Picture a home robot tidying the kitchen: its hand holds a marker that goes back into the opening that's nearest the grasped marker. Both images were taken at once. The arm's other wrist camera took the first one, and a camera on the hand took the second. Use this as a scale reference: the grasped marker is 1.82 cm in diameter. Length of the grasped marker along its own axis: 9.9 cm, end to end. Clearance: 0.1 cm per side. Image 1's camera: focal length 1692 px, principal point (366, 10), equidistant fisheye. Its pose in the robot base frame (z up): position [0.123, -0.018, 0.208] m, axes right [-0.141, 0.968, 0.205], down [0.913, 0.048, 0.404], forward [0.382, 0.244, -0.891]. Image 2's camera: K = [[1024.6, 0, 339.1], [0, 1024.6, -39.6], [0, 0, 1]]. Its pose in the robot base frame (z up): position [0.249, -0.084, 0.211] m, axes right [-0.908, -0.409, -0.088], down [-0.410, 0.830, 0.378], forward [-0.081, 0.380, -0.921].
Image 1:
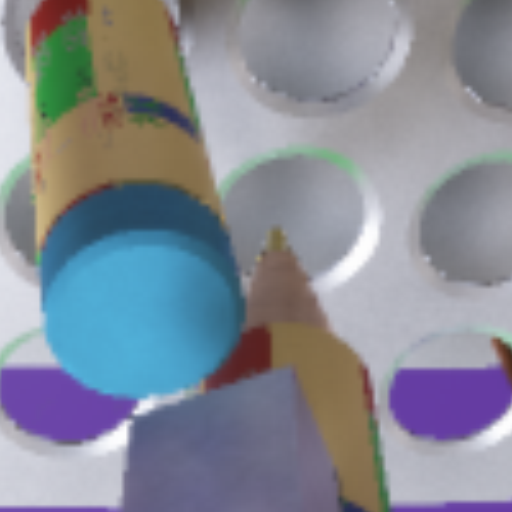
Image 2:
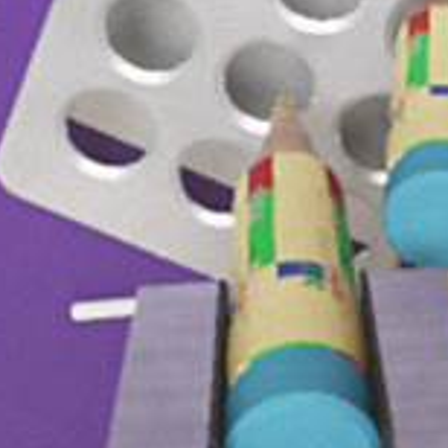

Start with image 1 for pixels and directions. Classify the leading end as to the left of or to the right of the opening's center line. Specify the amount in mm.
left, 2.4 mm
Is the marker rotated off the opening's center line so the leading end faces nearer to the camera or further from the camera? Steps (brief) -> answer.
Leading end at (276, 234)
30 mm back along its center line: (282, 347)
If it were straight, that would be at (319, 374)
The difference has a component of 33.6 px nearer to the camera
At about 7.2 px/mm, that's 33.6 / 7.2 = 4.7 mm
Its tail end leans asin(4.7 / 30) = 9° that way, so its leading end points further from the camera
Answer: further
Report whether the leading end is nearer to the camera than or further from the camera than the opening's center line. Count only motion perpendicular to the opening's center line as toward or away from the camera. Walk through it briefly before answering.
Image 1: leading end at (276, 234), opening at (292, 225)
Image 2: leading end at (284, 97), opening at (267, 86)
Let g be the gap along the axis, d the offset away from image 1's camera, and s the offset to the right in image 1
s ≈ -2.4 mm
In image 1 it looks 0.5 mm out along the axis: 0.54 g + 0.84 d + 0.01 s = 0.5
In image 2 it looks 3.9 mm across the axis (right is positive): -0.97 d + 0.25 s = 3.9
Solving: g = 8.2 mm, d = -4.6 mm
Answer: nearer
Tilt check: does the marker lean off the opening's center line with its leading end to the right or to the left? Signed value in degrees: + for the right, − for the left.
6
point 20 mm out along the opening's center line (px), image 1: (320, 309)
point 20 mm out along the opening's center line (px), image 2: (252, 136)
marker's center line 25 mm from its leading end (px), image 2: (287, 154)
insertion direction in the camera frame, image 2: [0.09, -0.38, 0.92]
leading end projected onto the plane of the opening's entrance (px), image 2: (289, 78)
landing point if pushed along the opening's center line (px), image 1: (266, 201)
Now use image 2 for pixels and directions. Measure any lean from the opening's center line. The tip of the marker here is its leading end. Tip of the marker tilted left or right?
Left
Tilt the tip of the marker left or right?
Right
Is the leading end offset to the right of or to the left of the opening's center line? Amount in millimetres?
right, 4.0 mm
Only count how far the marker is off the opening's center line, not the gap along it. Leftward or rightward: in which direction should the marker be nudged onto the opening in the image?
Leftward
